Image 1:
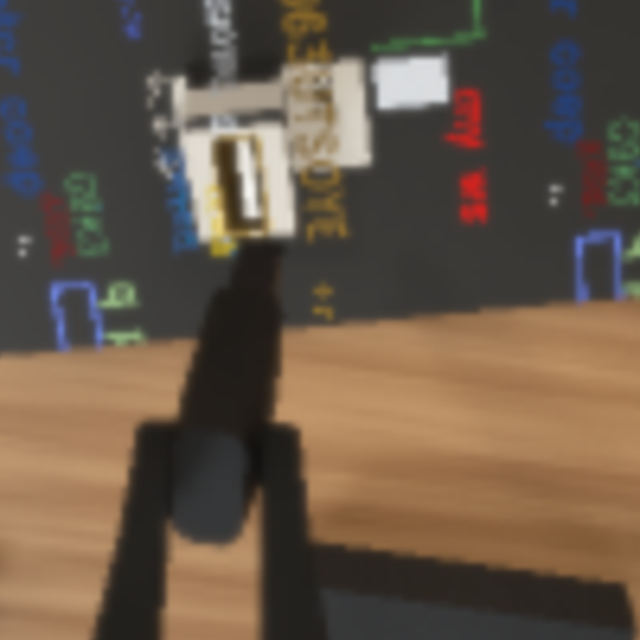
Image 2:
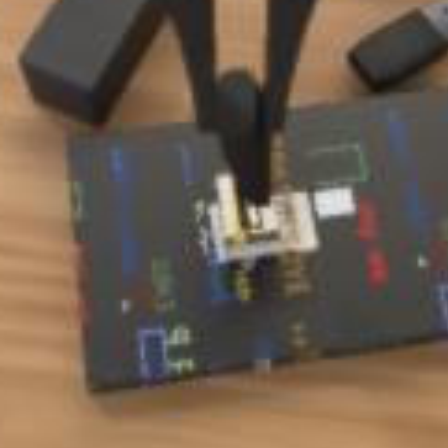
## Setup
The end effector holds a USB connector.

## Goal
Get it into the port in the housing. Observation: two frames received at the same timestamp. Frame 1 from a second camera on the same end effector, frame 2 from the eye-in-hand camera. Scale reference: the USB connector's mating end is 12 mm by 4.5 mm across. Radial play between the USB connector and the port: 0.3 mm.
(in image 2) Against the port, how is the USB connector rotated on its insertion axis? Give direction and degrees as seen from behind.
Clockwise 9°
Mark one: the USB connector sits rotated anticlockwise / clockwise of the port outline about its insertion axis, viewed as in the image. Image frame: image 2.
clockwise
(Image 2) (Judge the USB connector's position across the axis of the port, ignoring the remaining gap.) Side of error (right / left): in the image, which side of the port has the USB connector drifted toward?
Right
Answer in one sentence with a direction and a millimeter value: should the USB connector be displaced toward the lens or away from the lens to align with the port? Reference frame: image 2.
It should be displaced 2 mm away from the lens.
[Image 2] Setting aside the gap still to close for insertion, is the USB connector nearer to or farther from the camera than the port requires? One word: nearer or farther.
nearer
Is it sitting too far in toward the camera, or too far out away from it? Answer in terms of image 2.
Too far in toward the camera
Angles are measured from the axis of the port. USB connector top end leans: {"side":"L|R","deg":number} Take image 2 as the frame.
{"side":"L","deg":8}
